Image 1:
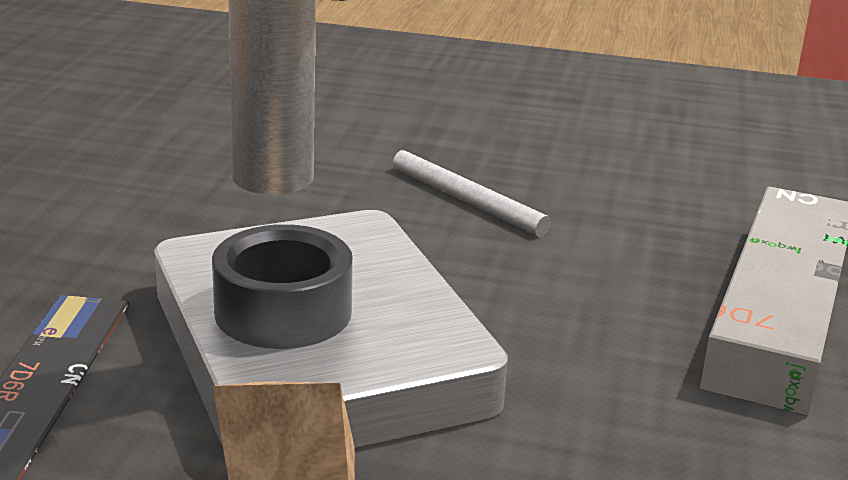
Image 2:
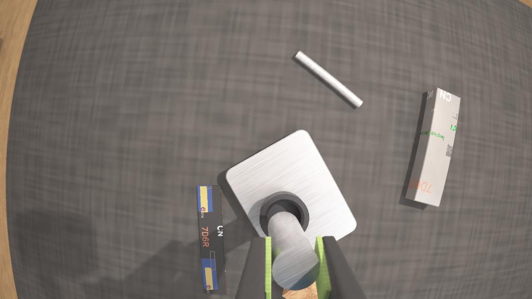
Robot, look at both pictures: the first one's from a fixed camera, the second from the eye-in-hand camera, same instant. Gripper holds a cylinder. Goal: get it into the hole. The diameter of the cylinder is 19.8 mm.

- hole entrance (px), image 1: [282, 255]
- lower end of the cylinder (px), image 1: [273, 176]
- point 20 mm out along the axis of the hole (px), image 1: [281, 183]
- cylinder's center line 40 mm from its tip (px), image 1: [272, 19]
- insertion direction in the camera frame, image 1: [-0.04, 0.88, 0.47]
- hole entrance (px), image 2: [284, 218]
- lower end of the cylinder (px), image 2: [283, 226]
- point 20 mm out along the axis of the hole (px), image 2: [286, 225]
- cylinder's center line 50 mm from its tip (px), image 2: [292, 255]
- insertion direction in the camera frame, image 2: [-0.01, 0.00, 1.00]
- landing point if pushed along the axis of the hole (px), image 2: [281, 219]
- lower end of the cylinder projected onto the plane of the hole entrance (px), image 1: [274, 255]
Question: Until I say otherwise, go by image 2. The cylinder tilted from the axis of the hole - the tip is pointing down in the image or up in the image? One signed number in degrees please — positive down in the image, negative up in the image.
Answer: -1
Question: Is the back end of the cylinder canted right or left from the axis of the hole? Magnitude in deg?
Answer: right, 1°
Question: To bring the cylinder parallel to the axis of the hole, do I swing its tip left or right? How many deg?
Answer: right, 1°
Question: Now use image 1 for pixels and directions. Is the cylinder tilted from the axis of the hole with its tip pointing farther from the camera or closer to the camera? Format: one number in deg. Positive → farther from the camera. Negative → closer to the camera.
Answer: 1
